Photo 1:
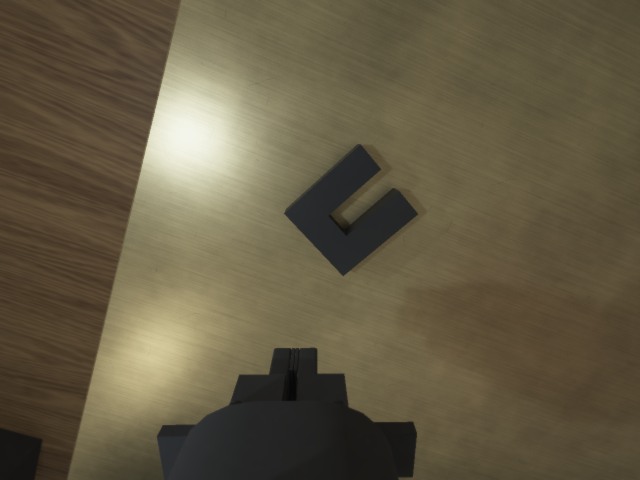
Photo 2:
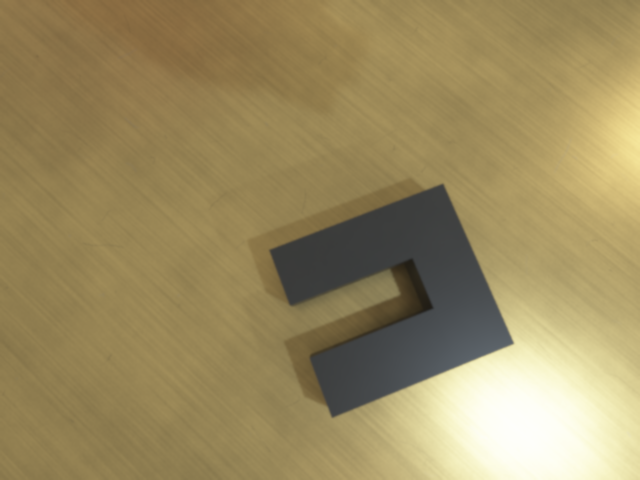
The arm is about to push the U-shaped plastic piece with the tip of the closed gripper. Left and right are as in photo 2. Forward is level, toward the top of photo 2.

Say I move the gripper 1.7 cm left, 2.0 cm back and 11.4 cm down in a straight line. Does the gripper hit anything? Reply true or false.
false
